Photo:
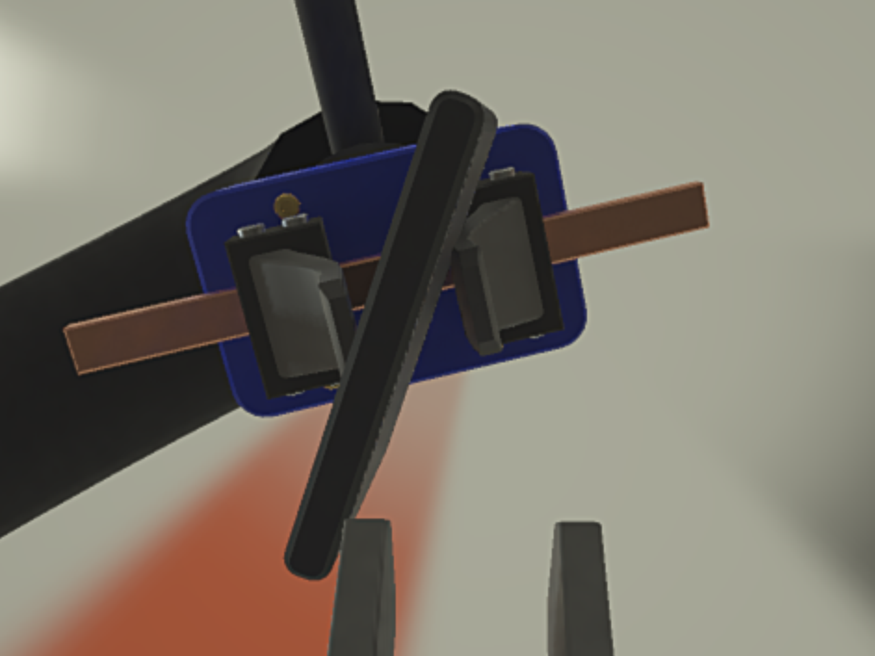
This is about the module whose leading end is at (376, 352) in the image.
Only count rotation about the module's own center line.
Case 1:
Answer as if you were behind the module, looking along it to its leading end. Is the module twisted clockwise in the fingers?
No
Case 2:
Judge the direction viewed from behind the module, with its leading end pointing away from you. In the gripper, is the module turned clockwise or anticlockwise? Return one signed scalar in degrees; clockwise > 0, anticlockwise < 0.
-32
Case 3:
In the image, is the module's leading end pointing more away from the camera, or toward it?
Toward
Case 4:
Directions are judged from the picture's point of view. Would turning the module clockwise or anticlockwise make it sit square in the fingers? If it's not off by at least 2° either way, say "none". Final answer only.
Anticlockwise
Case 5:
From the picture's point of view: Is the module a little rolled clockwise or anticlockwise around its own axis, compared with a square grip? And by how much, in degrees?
32° clockwise
